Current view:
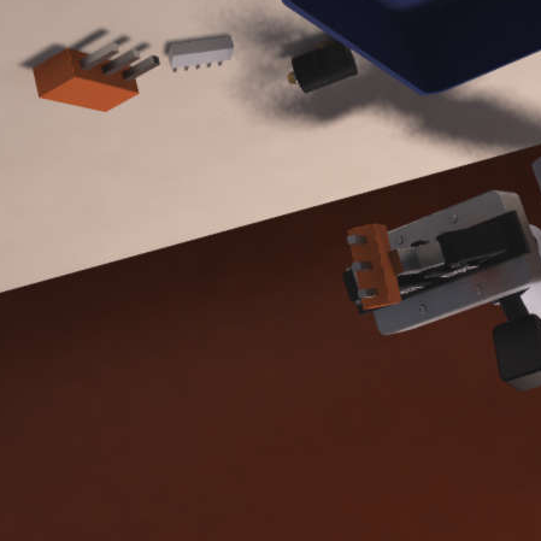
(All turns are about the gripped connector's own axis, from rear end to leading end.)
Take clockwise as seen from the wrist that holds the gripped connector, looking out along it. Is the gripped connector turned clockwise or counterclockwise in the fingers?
counterclockwise

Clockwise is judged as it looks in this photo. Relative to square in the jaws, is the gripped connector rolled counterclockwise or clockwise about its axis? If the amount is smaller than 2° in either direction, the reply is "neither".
clockwise

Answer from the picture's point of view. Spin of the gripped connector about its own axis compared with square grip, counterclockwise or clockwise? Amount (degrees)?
clockwise, 7°

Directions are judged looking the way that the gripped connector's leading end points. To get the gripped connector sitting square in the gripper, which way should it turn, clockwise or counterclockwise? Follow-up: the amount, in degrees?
clockwise, 7°
